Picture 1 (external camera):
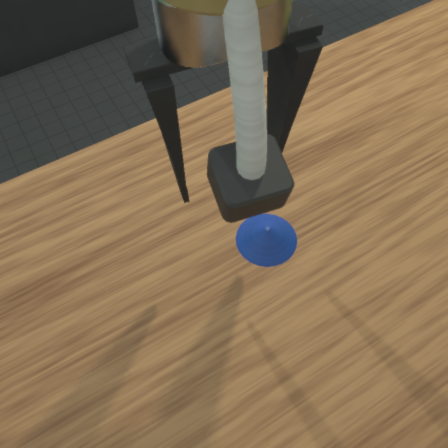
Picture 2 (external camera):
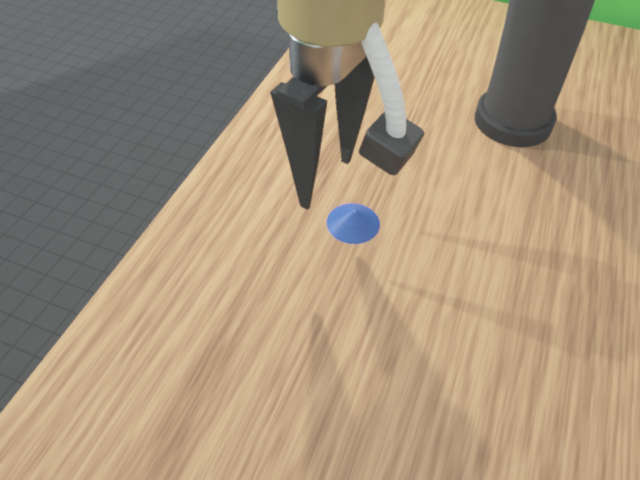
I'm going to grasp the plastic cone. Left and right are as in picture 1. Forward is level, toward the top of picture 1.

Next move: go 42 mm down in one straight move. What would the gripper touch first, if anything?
Nothing
